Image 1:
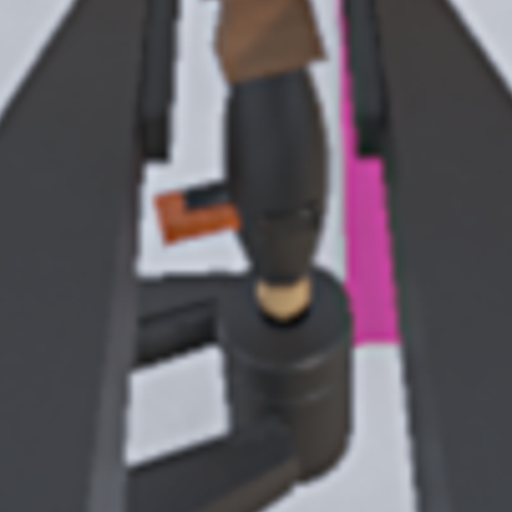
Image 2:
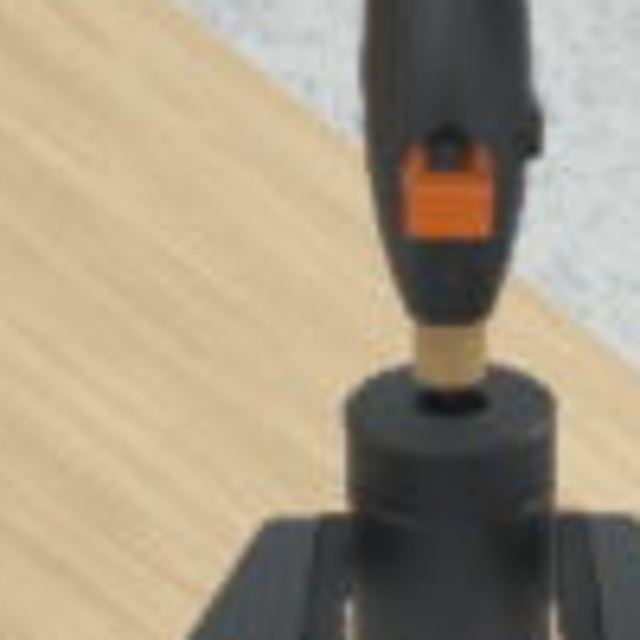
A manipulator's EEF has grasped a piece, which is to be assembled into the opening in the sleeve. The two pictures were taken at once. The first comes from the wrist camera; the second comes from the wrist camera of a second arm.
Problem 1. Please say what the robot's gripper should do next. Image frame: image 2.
It's lined up and straight, so push it straight in.

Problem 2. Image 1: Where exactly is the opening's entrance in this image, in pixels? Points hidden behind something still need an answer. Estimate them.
(284, 308)

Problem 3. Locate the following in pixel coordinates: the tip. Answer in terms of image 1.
(283, 295)

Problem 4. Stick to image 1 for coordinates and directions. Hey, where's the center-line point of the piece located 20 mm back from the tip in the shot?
(276, 173)

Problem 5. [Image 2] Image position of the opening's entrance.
(450, 400)

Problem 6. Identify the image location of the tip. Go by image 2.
(450, 371)

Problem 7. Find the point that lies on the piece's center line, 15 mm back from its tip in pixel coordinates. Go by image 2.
(448, 177)

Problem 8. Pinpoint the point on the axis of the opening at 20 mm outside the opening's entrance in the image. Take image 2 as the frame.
(448, 140)

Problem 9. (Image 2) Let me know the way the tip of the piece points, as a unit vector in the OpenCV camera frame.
[0.01, 0.88, 0.48]

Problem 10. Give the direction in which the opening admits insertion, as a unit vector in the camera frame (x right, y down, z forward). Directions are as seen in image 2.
[0.00, 0.88, 0.47]

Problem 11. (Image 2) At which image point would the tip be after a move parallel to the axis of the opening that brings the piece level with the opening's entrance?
(450, 401)

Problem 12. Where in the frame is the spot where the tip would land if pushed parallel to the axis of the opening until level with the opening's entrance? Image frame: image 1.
(284, 308)
